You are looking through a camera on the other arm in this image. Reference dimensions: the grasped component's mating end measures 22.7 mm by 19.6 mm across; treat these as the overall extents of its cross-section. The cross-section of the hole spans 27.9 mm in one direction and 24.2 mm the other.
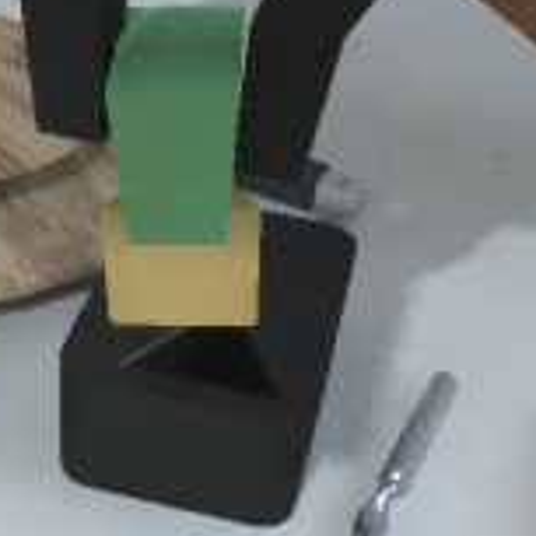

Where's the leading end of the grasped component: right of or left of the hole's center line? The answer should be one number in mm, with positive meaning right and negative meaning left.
-5.5

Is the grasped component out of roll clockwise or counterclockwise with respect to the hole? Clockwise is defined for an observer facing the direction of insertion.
Counterclockwise

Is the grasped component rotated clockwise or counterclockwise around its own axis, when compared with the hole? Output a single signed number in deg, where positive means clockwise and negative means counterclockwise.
-10.0

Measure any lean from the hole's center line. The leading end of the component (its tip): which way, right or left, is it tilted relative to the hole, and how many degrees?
Right, 6.2°

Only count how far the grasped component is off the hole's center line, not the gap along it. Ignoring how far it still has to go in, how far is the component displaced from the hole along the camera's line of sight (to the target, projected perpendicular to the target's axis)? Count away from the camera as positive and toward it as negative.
-9.9 mm

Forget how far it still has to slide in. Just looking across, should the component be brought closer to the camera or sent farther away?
farther away

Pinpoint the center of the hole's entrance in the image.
(212, 351)

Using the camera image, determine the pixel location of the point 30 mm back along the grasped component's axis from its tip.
(181, 116)

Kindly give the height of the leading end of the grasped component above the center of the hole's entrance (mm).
17.0 mm

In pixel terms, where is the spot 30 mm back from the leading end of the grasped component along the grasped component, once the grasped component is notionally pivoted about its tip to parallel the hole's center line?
(204, 119)

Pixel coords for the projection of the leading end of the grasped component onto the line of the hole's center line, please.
(223, 270)

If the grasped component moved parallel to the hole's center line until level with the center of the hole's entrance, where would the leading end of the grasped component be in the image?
(177, 383)
